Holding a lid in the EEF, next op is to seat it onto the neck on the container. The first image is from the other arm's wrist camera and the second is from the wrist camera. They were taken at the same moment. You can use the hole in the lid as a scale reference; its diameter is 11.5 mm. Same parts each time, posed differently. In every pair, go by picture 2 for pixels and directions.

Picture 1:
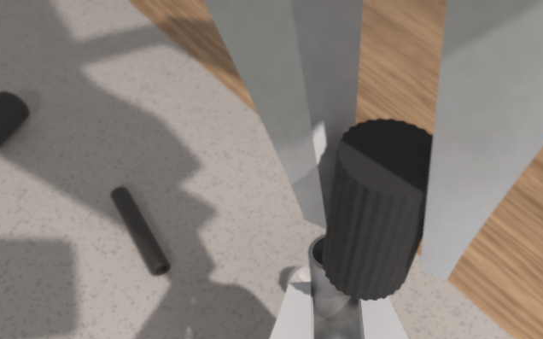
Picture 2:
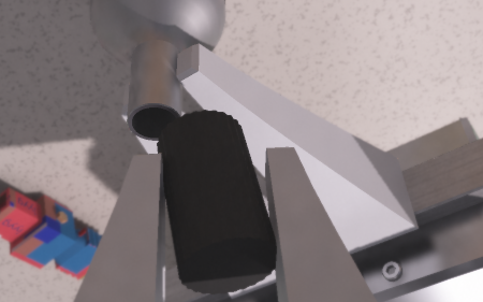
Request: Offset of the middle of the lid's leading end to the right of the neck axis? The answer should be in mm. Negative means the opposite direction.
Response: 8.9
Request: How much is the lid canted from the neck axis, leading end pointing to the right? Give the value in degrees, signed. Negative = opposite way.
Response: -9
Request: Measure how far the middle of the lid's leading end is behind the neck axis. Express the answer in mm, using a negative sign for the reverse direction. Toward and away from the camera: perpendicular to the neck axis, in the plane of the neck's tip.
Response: 1.4
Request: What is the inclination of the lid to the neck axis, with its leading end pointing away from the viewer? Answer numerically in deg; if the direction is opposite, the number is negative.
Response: 1
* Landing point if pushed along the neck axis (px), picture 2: (199, 128)
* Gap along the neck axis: 3.4 mm

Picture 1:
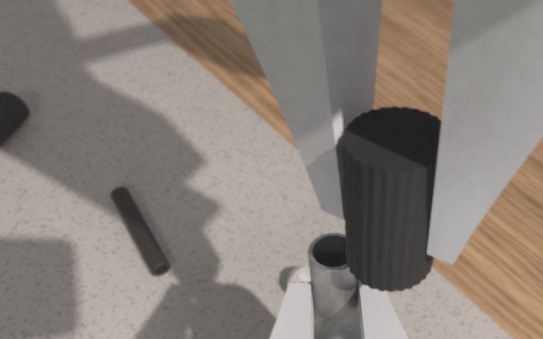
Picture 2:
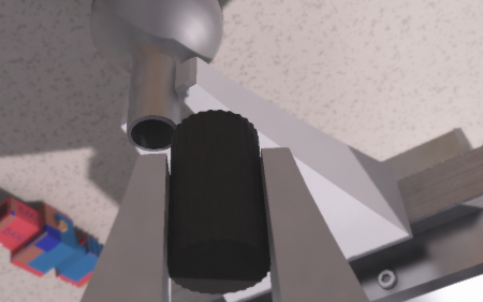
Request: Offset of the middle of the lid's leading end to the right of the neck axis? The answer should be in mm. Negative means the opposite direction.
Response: 12.1
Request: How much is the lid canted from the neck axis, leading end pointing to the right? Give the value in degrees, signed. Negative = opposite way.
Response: 1
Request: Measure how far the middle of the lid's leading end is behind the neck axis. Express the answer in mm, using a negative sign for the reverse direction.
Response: -2.2
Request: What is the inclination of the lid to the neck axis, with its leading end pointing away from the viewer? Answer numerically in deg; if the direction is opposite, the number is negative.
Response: 0
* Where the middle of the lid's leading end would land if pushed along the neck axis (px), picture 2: (214, 126)
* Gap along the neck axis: 3.7 mm
